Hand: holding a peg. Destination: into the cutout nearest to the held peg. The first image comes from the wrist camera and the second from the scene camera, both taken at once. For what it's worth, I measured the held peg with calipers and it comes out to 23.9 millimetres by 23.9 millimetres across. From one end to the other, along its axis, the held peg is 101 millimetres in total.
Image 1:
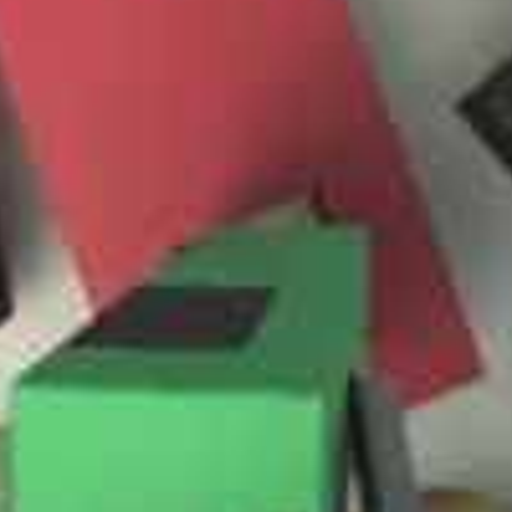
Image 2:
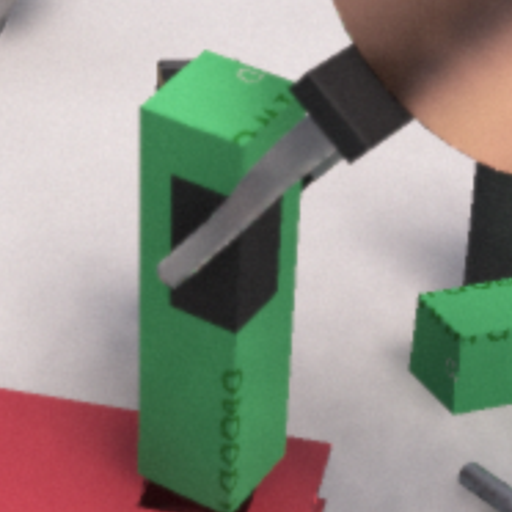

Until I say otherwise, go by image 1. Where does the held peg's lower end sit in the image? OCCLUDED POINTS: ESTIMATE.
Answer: (286, 306)

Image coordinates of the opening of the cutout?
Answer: (272, 291)

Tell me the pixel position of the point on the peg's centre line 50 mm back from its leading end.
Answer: (247, 383)

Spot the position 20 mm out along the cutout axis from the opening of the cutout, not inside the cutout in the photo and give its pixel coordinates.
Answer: (283, 306)

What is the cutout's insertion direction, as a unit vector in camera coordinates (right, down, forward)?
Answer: [0.03, 0.14, 0.99]

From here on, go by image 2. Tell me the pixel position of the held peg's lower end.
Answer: (211, 465)

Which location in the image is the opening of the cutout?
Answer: (200, 485)

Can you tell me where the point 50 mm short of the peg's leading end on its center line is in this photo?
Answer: (217, 295)

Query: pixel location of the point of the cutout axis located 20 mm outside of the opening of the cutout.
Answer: (205, 411)

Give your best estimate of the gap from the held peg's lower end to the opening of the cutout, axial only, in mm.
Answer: 5.3 mm

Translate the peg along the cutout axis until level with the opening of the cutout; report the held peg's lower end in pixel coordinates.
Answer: (210, 485)

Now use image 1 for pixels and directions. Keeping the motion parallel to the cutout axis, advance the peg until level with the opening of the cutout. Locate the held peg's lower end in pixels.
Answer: (283, 302)

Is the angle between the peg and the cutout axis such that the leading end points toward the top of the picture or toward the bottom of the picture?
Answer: up

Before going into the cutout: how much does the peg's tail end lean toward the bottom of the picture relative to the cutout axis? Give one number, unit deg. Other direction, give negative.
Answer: +4

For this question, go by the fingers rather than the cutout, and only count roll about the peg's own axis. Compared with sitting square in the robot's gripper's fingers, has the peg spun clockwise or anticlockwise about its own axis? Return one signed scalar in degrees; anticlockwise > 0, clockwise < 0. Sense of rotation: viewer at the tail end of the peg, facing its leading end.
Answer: 0

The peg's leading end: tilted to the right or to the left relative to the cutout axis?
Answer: right

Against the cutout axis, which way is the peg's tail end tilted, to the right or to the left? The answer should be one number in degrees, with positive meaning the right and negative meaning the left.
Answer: -10

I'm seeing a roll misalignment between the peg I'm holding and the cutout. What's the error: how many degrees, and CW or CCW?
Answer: 20° CW

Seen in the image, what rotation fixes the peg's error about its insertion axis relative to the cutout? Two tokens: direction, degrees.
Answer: anticlockwise 20

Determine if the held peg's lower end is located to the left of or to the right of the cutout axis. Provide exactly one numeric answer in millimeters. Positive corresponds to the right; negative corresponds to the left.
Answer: +1.7

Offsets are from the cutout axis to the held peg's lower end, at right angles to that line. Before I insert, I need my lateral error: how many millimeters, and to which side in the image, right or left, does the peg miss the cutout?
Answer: 1.7 mm, right

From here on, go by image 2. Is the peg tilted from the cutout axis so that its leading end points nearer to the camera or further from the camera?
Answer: further

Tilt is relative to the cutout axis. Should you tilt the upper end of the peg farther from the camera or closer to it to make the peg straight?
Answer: farther

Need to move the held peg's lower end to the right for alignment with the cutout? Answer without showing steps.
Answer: no

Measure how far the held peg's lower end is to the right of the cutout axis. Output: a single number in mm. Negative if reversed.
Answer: +2.3

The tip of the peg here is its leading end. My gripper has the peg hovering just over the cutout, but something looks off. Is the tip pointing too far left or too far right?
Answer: Too far right.

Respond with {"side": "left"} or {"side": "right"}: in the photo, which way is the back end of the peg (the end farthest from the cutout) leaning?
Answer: {"side": "left"}

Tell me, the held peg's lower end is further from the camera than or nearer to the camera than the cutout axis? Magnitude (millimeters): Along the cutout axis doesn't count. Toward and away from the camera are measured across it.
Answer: further, 0.7 mm

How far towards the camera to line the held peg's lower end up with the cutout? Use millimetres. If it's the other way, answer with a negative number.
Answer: +0.7
